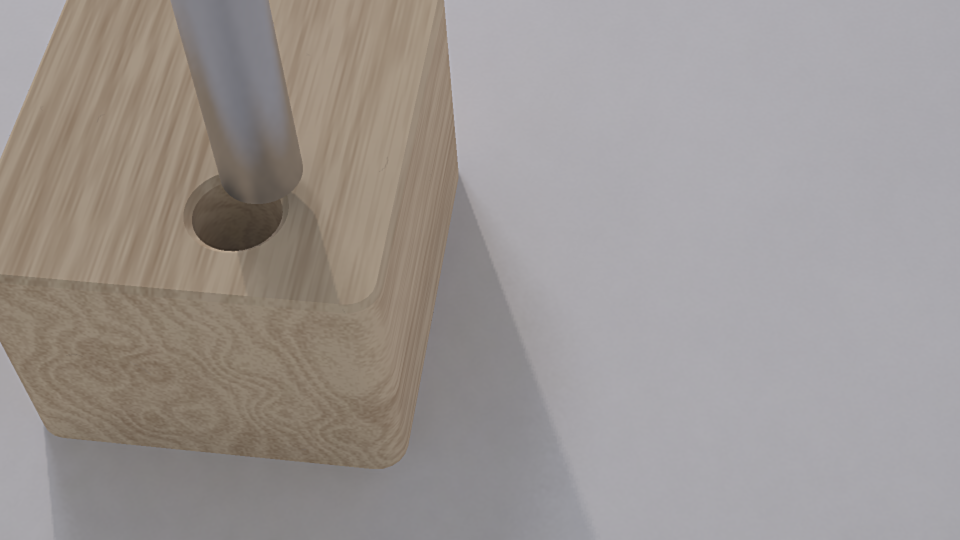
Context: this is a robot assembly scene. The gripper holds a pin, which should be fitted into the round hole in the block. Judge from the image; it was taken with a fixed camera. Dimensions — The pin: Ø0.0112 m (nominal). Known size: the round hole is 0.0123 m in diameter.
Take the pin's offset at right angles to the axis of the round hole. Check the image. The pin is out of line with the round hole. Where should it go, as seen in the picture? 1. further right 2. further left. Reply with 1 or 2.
2
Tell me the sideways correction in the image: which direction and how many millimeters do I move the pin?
Left, 5 mm
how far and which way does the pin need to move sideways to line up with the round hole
5 mm left
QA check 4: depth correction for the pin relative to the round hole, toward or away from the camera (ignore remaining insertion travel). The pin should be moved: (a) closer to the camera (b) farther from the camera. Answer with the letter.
a
